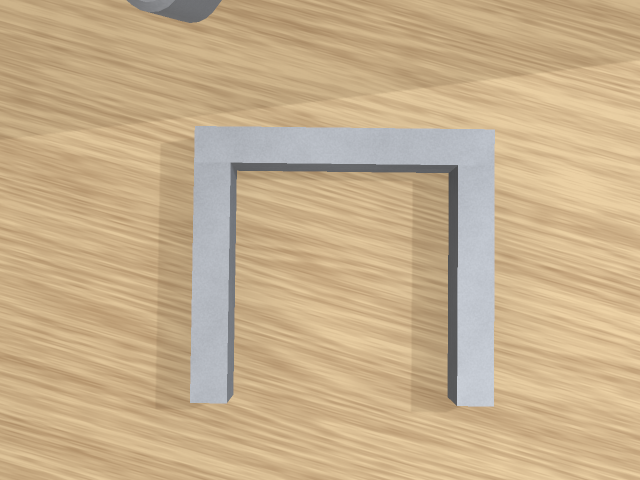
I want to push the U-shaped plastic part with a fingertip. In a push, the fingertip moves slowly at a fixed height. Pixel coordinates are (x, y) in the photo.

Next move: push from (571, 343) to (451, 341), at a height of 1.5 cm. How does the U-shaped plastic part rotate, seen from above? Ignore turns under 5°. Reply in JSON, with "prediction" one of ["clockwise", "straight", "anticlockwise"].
{"prediction": "clockwise"}
